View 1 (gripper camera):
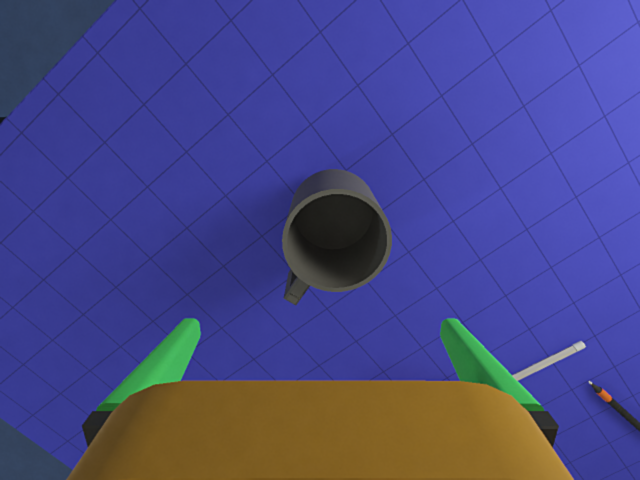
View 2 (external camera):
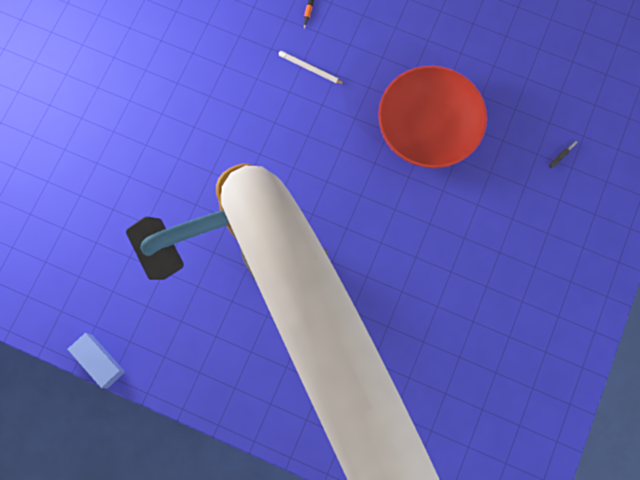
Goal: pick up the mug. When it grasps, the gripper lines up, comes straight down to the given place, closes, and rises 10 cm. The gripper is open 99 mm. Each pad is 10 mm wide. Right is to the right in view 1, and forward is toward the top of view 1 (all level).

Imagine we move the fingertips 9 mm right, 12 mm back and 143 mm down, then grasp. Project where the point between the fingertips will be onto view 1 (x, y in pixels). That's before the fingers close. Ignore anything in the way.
(331, 239)

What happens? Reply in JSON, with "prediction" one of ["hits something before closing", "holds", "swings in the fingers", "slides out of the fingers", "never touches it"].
{"prediction": "holds"}
